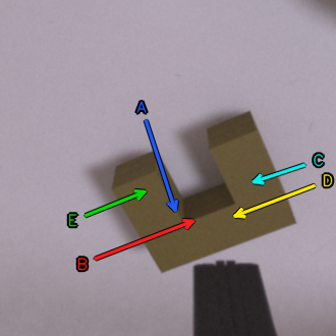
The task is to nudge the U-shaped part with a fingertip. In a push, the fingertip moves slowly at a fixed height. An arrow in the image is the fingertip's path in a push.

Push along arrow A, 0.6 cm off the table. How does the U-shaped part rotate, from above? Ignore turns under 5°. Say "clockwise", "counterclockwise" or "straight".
counterclockwise
